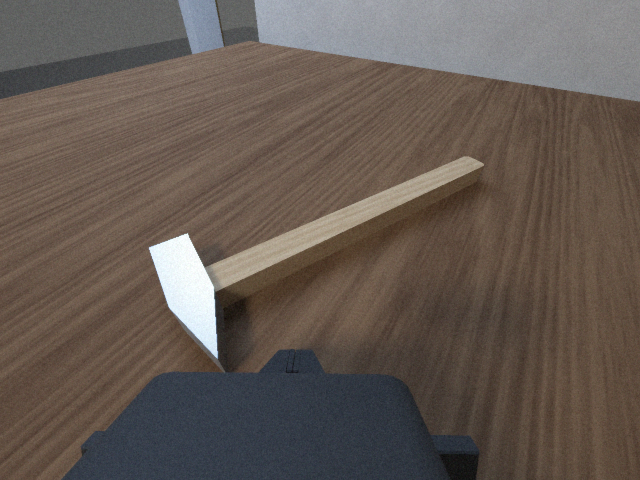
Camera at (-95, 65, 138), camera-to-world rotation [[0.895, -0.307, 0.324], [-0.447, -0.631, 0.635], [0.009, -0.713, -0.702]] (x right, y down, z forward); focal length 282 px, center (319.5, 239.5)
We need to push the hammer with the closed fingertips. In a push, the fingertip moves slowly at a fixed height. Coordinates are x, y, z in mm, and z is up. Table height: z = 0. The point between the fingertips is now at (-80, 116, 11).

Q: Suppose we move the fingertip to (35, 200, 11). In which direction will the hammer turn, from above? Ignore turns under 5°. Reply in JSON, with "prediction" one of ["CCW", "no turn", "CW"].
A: {"prediction": "CCW"}
